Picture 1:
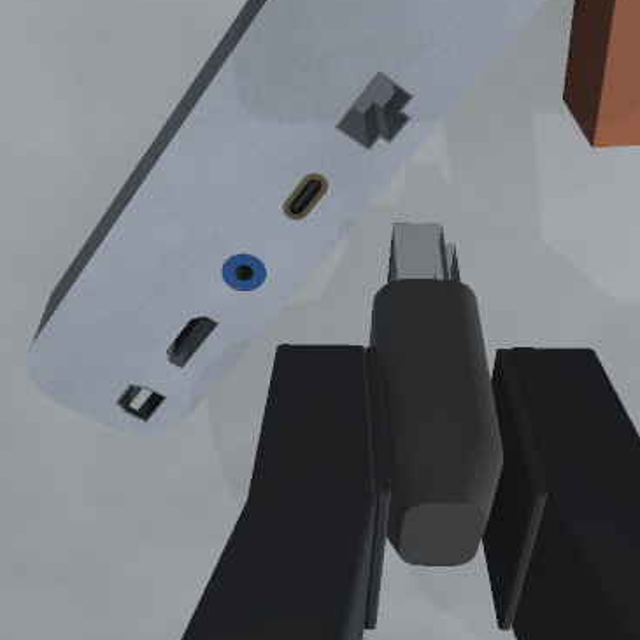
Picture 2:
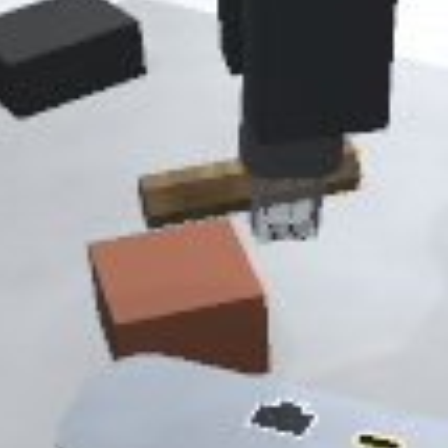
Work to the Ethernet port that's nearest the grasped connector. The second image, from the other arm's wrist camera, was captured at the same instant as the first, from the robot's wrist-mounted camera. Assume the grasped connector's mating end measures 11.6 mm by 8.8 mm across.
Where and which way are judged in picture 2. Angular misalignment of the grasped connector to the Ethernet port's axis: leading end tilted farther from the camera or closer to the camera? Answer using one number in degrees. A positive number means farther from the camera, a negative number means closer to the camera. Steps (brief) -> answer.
Leading end at (283, 231)
10 mm back along its center line: (287, 184)
If it were straight, that would be at (280, 184)
The difference has a component of 0.4 px closer to the camera
At about 2.92 px/mm, that's 0.4 / 2.92 = 0.1 mm
Its tail end leans asin(0.1 / 10) = 1° that way, so its leading end points farther from the camera
Answer: 1
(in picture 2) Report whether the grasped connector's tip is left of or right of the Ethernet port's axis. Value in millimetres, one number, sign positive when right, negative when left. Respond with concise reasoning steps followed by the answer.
Leading end at (283, 231), Ethernet port at (282, 419)
Gap along the axis ≈ 43.6 mm
Pushed straight in, it lands at (292, 409)
Its miss has a component of 10.3 px right
Scale that way ≈ 4.89 px/mm
Offset = 10.3 / 4.89 = 2.1 mm
Answer: 2.1
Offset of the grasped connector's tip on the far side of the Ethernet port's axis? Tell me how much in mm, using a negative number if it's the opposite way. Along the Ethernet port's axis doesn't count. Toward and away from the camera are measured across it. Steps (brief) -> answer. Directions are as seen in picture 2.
Picture 2: leading end at (283, 231), Ethernet port at (282, 419)
Picture 1: leading end at (413, 255), Ethernet port at (373, 111)
Let g be the gap along the axis, d the offset away from picture 2's camera, and s the offset to the right in picture 2
s ≈ 2.1 mm
In picture 2 it looks 35.0 mm out along the axis: 0.76 g + 0.65 d = 35.0
In picture 1 it looks 1.9 mm across the axis (right is positive): 0.92 d - 0.39 s = 1.9
Solving: g = 43.5 mm, d = 3.0 mm
Answer: 3.0
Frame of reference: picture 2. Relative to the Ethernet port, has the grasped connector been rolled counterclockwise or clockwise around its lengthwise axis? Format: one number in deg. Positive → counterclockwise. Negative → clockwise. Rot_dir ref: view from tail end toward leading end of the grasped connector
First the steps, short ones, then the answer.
Across its leading end, its midline runs from (252, 233) to (313, 229)
Matched to the Ethernet port, that would run from (254, 222) to (312, 239)
So it's rolled about 35° counterclockwise
Answer: 35
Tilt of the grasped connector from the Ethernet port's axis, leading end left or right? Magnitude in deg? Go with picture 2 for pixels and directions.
left, 7°
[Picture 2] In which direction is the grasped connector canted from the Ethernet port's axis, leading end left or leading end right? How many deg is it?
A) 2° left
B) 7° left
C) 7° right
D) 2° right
B
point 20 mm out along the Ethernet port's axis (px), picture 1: (382, 162)
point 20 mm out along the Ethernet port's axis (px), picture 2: (277, 342)
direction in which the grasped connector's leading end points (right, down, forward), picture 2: [-0.06, 0.72, 0.69]
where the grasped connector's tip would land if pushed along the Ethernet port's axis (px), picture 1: (387, 125)
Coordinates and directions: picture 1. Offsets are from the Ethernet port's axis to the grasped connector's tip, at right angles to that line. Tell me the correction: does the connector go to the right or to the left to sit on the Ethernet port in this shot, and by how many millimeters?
To the left, 1.9 millimeters
